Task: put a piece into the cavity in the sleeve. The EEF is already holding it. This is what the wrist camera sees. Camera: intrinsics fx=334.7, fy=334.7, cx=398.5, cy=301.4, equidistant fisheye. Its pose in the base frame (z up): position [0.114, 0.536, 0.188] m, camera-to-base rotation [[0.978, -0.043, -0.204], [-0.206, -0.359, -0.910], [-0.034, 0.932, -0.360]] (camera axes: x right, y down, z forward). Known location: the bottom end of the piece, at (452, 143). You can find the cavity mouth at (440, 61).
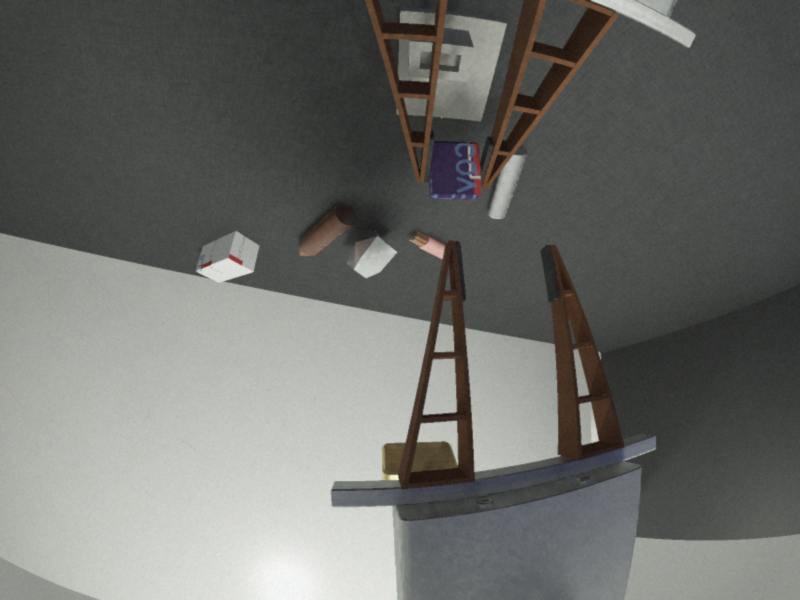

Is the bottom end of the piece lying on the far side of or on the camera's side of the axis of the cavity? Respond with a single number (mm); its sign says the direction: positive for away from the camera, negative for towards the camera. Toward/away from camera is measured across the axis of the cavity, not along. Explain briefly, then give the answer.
Leading end at (452, 143), cavity at (440, 61)
Gap along the axis ≈ 62.7 mm
Pushed straight in, it lands at (443, 64)
Its miss has a component of 3.4 px away from the camera
Scale that way ≈ 1.66 px/mm
Offset = 3.4 / 1.66 = 2.0 mm
=> 2.0
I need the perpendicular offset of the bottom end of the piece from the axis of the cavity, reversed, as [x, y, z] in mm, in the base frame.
[-1.3, 2.1, 0.0]
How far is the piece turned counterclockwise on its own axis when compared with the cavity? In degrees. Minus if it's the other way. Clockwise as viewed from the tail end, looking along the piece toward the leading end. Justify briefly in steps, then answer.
Across its leading end, its midline runs from (431, 143) to (473, 144)
Matched to the cavity, that would run from (431, 143) to (473, 144)
So it's rolled about 0°
=> 0
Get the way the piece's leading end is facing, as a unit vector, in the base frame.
[0.05, 0.54, -0.84]
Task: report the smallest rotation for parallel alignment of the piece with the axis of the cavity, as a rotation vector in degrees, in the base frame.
[-33, 3, 0]
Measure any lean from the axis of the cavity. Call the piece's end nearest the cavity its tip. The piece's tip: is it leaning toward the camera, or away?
toward
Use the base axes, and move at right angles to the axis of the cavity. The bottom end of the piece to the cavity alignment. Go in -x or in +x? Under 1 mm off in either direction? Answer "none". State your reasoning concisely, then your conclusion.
Move right ≈ -1.4 mm, along [1.00, -0.02, 0.00]
Move away from the camera ≈ -2.0 mm, along [-0.02, -1.00, 0.00]
x: -1.4 × 1.0 + -2.0 × -0.02 = -1.4 mm
=> -x
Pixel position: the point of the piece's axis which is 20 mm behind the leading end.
(454, 196)
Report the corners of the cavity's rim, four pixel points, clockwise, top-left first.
(420, 51), (461, 55), (458, 72), (419, 68)
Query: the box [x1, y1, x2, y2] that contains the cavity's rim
[419, 51, 461, 72]
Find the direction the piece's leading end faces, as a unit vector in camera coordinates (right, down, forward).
[-0.03, -0.98, -0.20]
